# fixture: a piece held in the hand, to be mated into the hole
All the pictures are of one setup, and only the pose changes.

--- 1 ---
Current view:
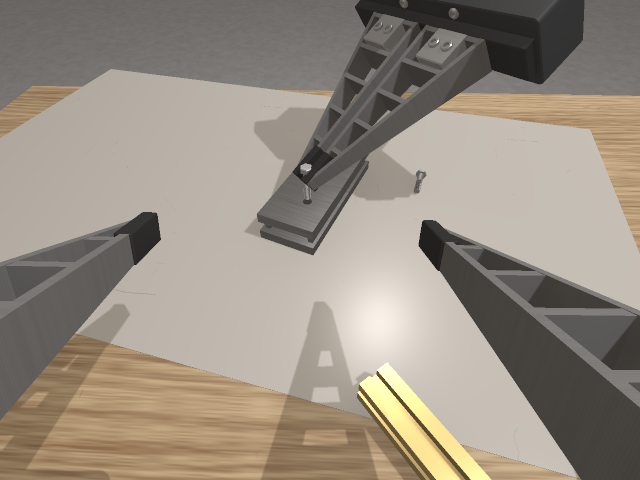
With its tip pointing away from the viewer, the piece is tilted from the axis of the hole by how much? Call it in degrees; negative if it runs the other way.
0
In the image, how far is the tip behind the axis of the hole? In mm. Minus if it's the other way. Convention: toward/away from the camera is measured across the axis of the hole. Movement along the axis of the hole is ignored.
0
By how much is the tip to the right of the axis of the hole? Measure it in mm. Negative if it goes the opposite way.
0
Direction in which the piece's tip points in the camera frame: [0.00, 0.66, 0.75]
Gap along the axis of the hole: 3 mm

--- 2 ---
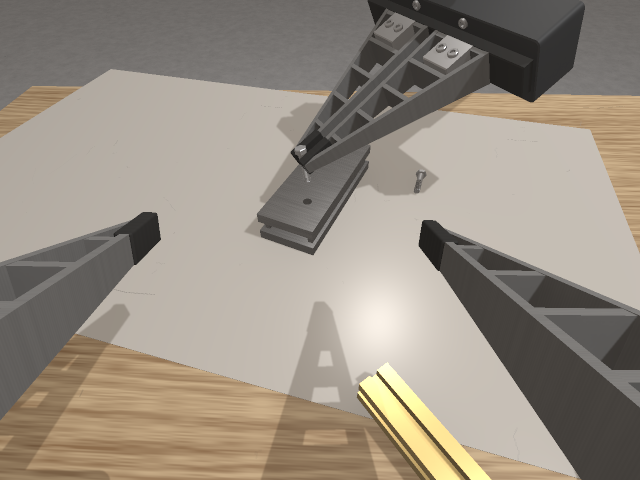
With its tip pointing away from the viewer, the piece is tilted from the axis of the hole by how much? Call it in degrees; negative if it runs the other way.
-5
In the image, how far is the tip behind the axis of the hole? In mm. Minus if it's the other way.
10
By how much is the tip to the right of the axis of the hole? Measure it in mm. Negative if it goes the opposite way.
1
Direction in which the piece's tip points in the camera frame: [0.17, 0.71, 0.68]
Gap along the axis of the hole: 7 mm
